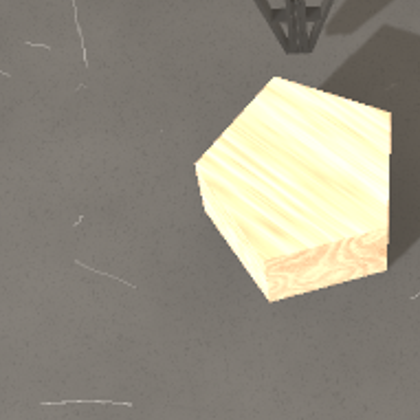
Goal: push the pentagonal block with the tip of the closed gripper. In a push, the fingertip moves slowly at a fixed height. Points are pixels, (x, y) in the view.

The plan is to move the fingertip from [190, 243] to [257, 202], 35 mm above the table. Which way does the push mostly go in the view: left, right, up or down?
right

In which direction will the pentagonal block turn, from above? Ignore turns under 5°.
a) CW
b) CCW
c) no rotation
c
